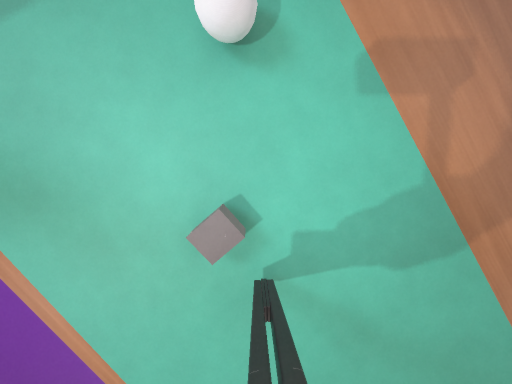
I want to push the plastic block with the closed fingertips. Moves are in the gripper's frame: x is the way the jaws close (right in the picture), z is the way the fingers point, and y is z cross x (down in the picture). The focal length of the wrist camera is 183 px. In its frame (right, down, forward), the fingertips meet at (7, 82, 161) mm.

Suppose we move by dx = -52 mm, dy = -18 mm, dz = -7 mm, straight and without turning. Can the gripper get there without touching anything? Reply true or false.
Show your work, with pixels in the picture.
Path of the gripper's tip: (263, 285) to (199, 276)
Height above the table: 10 mm to 19 mm
Nothing is in the way.
Answer: true

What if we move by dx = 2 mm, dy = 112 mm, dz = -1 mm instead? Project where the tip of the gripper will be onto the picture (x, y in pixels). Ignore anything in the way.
(267, 381)

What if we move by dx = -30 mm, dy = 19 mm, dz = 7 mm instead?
(231, 299)

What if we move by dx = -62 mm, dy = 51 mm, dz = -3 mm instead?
(196, 338)

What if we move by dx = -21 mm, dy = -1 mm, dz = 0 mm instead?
(239, 285)
